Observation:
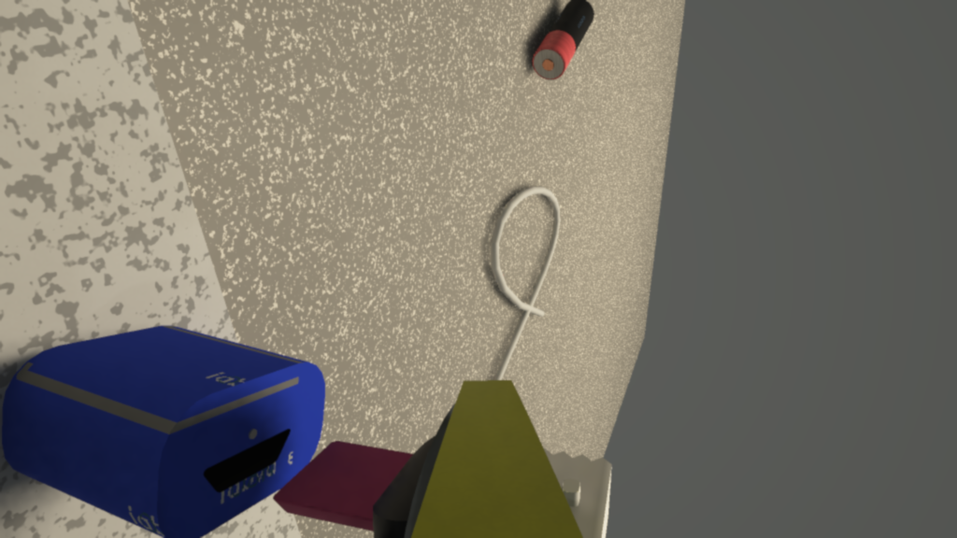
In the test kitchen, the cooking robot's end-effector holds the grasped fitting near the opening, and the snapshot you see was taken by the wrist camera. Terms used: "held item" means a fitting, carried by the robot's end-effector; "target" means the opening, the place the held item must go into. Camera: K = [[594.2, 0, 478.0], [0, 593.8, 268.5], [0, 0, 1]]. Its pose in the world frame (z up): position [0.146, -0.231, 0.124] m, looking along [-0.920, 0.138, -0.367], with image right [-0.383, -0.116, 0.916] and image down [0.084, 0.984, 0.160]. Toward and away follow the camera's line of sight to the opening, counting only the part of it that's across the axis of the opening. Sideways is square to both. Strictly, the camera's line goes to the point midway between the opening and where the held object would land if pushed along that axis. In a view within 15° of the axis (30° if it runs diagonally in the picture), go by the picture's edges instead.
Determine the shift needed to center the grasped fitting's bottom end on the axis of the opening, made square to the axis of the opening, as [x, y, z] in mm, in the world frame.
[5.2, -2.7, 0.0]
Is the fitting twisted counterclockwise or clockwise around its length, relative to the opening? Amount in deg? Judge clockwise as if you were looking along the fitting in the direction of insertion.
Counterclockwise, 6 degrees
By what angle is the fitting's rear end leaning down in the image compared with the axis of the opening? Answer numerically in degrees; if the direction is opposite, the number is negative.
-7
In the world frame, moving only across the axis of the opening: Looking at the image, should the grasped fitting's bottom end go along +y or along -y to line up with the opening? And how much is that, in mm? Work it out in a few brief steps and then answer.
Move down in the image ≈ 0.6 mm, along [0.56, 0.83, 0.00]
Move farther from the camera ≈ -5.8 mm, along [-0.83, 0.56, 0.00]
y: 0.6 × 0.83 + -5.8 × 0.56 = -2.8 mm
=> -y, 2.8 mm
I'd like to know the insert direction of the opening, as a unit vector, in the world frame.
[0.00, 0.00, -1.00]
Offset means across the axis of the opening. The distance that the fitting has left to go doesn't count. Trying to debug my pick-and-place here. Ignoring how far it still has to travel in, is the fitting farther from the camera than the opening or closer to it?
Farther
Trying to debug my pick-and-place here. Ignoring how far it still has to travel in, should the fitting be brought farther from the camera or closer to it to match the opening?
Closer
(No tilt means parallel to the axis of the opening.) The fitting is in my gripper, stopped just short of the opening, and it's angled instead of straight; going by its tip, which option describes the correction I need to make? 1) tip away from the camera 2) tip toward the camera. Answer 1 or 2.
1
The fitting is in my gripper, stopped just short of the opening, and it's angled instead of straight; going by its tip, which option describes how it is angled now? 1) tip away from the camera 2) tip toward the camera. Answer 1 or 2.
2
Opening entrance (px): (250, 461)
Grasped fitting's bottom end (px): (305, 478)
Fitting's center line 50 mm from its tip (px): (545, 525)
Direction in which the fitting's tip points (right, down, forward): [-0.96, -0.08, 0.27]
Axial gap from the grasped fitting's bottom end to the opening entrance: 10.2 mm
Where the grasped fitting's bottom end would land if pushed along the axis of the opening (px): (267, 464)
